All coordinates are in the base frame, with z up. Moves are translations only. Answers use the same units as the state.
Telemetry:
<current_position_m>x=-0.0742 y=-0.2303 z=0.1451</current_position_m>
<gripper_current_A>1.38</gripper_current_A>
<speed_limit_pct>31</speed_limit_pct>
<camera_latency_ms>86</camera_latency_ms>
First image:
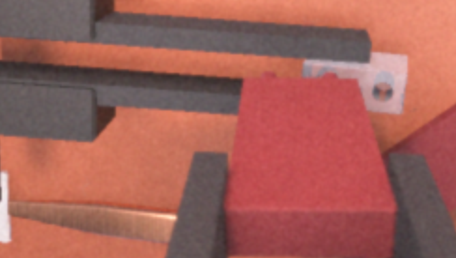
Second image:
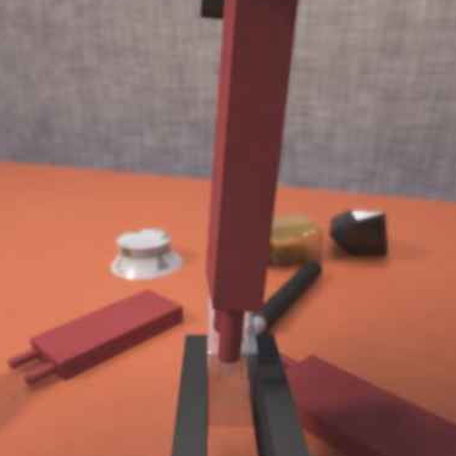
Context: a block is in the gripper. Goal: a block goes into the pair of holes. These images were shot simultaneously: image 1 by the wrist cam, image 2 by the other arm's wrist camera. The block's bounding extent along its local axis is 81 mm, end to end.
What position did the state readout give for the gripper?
x=-0.0742 y=-0.2303 z=0.1451
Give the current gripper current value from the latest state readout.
1.38 A
